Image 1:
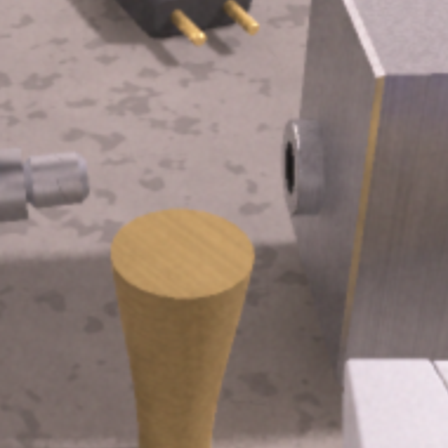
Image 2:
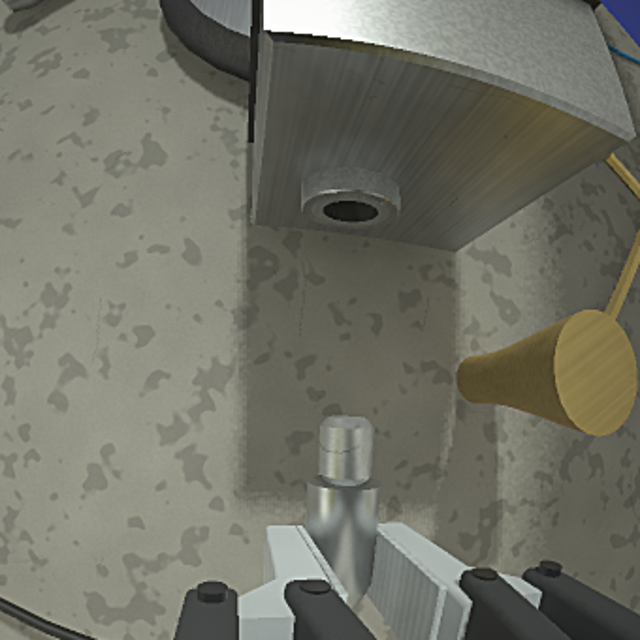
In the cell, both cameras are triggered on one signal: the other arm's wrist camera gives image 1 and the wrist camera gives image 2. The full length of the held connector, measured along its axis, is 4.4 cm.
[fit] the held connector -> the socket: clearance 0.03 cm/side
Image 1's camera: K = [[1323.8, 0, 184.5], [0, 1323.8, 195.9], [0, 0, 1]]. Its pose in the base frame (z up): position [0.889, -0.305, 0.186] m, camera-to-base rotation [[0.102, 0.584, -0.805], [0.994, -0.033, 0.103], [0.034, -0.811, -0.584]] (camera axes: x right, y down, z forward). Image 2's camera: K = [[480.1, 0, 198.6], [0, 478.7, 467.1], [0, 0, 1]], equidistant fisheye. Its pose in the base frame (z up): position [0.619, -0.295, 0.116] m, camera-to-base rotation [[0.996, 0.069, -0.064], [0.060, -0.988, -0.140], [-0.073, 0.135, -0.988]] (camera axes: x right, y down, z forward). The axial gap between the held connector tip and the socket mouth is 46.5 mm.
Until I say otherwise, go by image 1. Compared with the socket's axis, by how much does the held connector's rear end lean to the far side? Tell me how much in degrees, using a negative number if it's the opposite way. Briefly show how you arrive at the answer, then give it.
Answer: If it were straight, the held connector would be seen about 88° from end-on
It's seen about 87° from end-on
Its rear end leans 88 - 87 = 1° to the near side, so its leading end points to the far side
Answer: -1
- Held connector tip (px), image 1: (87, 176)
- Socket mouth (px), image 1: (290, 167)
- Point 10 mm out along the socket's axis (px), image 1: (246, 168)
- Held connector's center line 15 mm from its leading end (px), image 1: (20, 183)
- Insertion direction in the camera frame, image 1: [0.99, -0.03, 0.10]
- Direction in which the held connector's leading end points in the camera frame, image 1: [0.99, -0.11, 0.12]
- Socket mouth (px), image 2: (350, 211)
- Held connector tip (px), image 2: (347, 417)
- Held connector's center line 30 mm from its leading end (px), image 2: (339, 550)
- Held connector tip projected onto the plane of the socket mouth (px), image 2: (354, 212)
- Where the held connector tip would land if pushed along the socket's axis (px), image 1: (290, 170)

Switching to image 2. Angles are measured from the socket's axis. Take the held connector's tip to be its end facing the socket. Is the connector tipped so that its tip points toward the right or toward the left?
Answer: Its tip points toward the left.

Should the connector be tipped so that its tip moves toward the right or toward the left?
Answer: Its tip should move toward the right.
